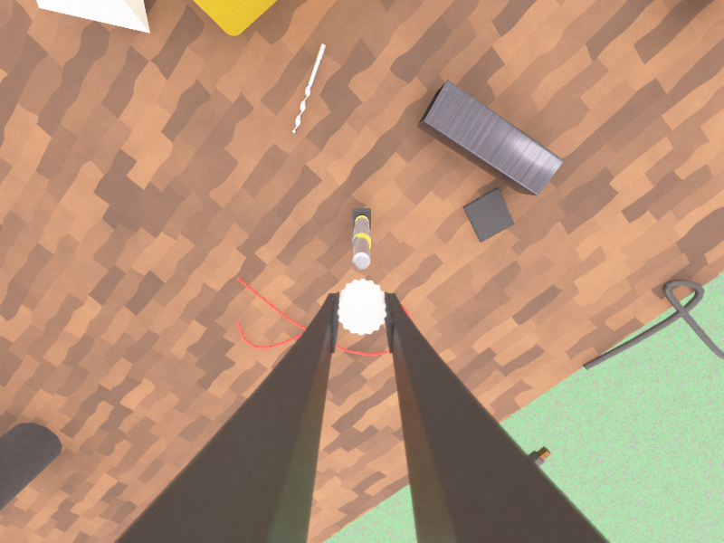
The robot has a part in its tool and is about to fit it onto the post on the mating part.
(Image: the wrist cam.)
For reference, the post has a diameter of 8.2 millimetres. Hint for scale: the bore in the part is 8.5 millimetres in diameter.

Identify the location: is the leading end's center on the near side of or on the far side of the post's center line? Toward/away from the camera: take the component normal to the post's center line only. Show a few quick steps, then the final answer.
Leading end at (362, 299), post at (361, 261)
Gap along the axis ≈ 0.3 mm
Pushed straight on, it lands at (362, 299)
Its miss has a component of 37.5 px to the far side
Scale that way ≈ 1.99 px/mm
Offset = 37.5 / 1.99 = 18.8 mm
Final answer: Far side
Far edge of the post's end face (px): (361, 267)
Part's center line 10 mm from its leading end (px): (362, 308)
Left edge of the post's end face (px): (354, 261)
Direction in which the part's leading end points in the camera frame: [0.01, -0.32, 0.95]
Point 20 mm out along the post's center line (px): (361, 277)
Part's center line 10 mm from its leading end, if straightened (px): (362, 309)
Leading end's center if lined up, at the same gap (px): (361, 262)
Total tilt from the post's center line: 1°
